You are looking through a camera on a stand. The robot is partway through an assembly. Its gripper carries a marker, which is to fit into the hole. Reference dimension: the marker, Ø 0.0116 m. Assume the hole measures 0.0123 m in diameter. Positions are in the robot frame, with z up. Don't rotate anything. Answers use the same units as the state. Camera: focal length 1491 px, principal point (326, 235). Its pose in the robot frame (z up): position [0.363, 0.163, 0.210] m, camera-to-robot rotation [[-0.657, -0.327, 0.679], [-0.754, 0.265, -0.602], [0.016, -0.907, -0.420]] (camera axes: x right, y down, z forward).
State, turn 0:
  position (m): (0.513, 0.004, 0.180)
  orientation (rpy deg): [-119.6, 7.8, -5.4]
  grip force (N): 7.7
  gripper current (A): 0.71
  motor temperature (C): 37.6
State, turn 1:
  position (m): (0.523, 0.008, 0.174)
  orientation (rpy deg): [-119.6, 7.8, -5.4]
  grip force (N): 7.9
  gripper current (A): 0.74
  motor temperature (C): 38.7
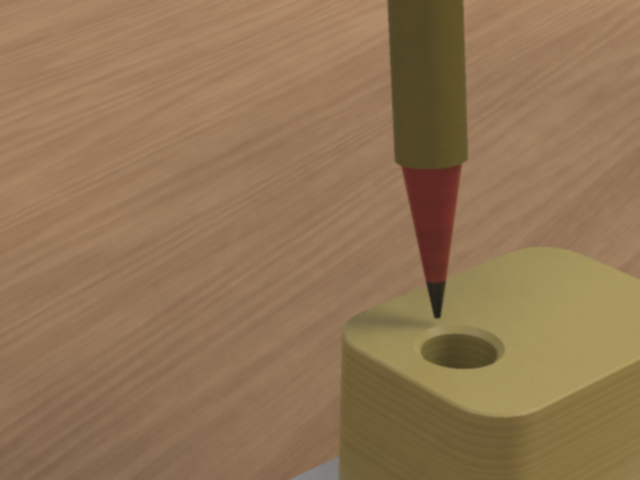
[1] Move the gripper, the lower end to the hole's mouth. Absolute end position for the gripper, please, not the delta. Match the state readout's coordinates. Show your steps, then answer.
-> Now at (0.523, 0.008, 0.174)
Move by (-0.007, 0.002, -0.001)
x: 0.523 - 0.007 = 0.516
y: 0.008 + 0.002 = 0.010
z: 0.174 - 0.001 = 0.173
=> (0.516, 0.010, 0.173)
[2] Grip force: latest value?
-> 7.9 N
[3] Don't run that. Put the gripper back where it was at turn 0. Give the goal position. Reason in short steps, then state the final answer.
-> Now at (0.523, 0.008, 0.174)
Move by (-0.010, -0.004, 0.006)
x: 0.523 - 0.010 = 0.513
y: 0.008 - 0.004 = 0.004
z: 0.174 + 0.006 = 0.180
=> (0.513, 0.004, 0.180)
